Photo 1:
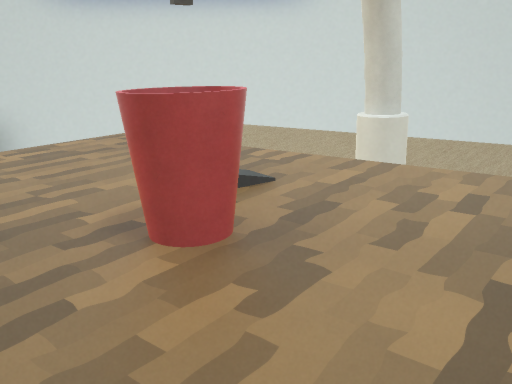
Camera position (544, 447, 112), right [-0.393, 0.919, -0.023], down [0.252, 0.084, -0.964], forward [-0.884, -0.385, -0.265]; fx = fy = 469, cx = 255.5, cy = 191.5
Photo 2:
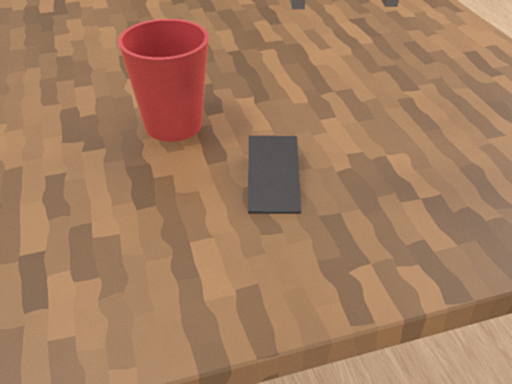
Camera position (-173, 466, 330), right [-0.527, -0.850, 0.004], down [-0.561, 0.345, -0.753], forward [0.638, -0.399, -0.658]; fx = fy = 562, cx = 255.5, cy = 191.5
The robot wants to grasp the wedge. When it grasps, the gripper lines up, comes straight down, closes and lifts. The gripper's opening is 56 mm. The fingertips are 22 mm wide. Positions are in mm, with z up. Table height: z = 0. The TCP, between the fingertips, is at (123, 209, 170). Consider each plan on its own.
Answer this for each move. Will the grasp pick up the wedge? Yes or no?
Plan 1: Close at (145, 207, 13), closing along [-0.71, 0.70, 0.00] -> No
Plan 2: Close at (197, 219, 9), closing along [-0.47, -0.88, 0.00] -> No
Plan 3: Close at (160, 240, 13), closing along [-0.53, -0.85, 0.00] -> Yes
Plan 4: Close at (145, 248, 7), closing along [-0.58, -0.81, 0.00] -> Yes
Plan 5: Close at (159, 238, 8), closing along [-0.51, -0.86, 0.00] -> Yes
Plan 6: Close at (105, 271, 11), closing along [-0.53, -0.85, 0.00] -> No
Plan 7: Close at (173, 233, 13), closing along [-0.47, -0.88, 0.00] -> Yes
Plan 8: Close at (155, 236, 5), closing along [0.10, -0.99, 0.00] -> No
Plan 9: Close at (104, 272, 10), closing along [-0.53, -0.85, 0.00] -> No
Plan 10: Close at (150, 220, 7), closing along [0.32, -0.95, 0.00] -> No
